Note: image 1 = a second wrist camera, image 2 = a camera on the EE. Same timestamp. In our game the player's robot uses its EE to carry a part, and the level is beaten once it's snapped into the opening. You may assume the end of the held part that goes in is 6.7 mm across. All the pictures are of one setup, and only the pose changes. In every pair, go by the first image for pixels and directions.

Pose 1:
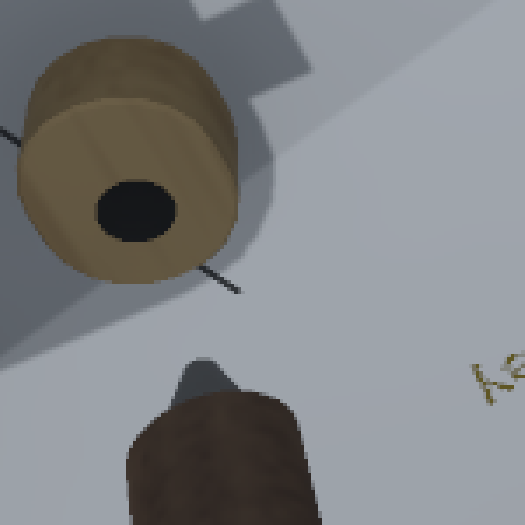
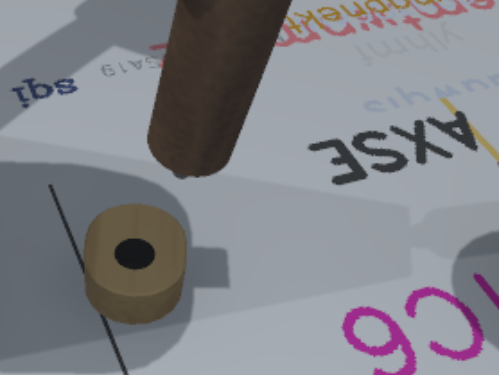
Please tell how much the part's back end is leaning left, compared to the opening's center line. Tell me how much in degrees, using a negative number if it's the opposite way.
-9

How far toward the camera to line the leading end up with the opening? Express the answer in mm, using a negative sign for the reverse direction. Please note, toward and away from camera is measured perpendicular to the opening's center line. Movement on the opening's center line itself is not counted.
-3.5
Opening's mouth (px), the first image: (136, 211)
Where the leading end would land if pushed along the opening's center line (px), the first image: (200, 182)

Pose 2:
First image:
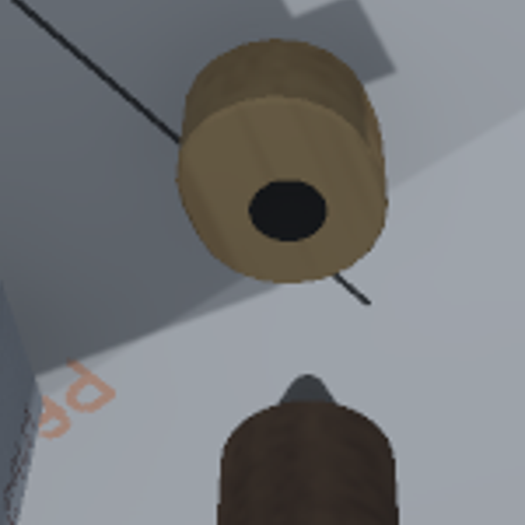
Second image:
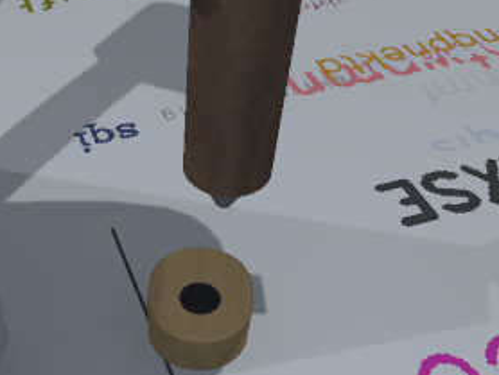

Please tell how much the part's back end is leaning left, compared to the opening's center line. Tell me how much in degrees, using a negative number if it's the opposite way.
0

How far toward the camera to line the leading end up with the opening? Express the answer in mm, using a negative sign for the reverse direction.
-2.3
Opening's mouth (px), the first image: (288, 211)
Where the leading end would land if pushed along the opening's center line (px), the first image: (306, 192)

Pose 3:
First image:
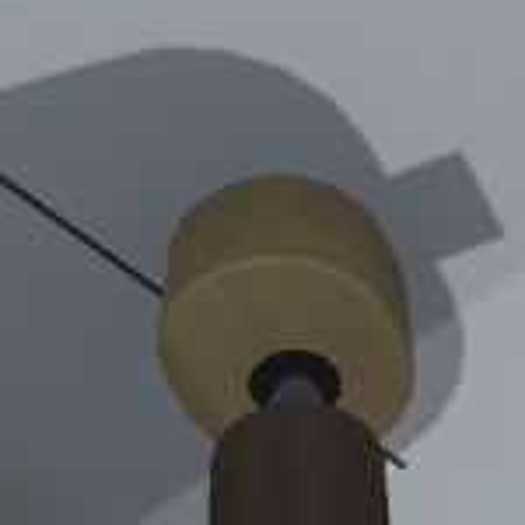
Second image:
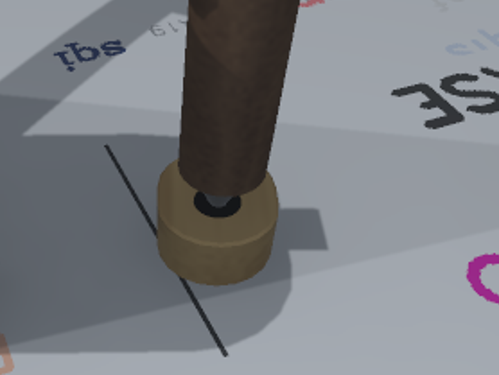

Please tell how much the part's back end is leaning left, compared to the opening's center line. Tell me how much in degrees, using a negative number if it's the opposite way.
-1

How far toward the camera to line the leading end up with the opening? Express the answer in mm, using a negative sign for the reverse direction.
+0.1
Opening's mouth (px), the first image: (295, 385)
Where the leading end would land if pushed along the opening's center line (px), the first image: (296, 386)

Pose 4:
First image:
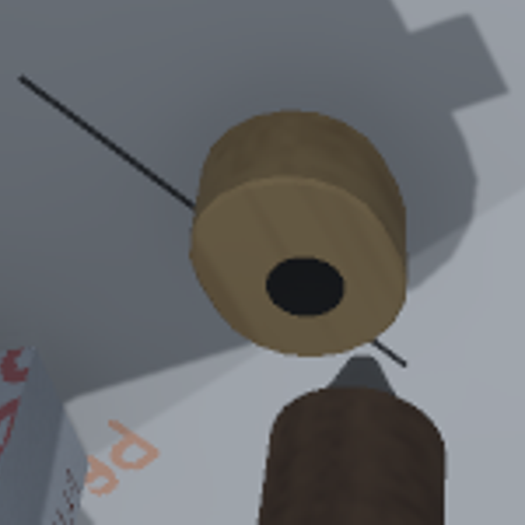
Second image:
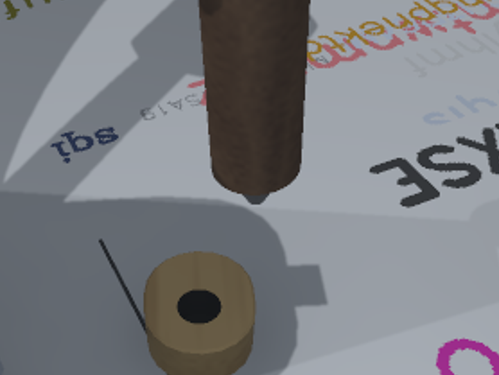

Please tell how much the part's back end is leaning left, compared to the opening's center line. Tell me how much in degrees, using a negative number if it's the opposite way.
+3

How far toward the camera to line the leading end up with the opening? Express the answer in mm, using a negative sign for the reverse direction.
-10.8
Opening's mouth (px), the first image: (305, 287)
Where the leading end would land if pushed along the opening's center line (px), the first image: (365, 203)
